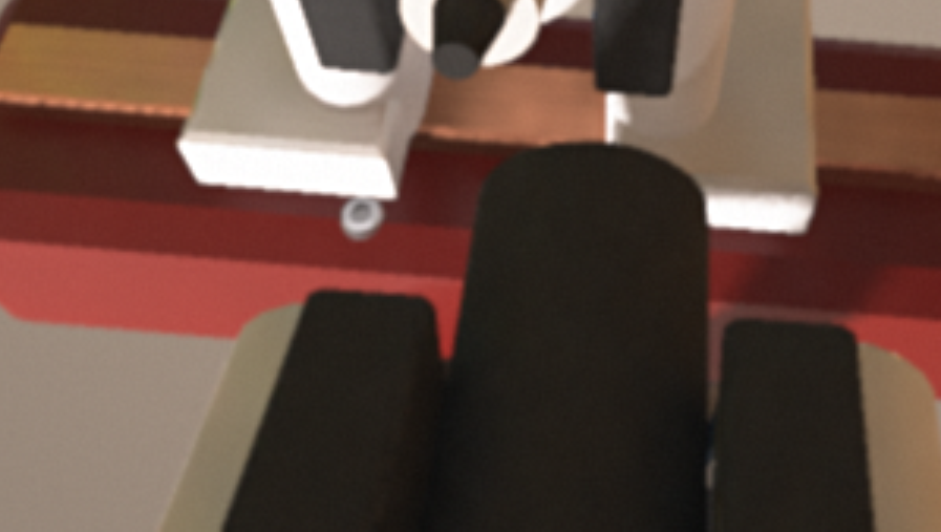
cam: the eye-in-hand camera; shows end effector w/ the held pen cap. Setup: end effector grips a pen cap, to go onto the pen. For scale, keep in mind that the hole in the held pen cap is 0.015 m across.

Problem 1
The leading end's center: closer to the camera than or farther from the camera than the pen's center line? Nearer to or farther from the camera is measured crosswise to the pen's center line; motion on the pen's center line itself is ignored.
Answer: farther

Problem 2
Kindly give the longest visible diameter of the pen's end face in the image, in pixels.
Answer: 49 px

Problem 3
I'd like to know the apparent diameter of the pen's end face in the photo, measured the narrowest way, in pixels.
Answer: 35 px

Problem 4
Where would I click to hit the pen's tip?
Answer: (454, 62)

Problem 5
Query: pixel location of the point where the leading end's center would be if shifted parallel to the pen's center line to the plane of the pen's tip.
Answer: (606, 108)

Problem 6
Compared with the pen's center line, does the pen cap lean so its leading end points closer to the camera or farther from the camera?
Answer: closer

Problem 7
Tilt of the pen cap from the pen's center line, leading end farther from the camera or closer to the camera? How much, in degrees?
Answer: closer, 8 degrees

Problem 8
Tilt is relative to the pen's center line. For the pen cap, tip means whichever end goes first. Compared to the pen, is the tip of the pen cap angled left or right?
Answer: Left.

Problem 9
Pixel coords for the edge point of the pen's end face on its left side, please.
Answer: (430, 57)

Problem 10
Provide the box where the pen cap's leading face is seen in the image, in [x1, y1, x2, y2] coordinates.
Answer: [478, 137, 708, 266]

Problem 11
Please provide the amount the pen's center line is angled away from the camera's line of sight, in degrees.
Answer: 46 degrees

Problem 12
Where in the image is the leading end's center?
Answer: (593, 205)

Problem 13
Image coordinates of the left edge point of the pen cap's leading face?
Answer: (479, 189)

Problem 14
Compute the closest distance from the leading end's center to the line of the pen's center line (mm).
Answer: 13.4 mm
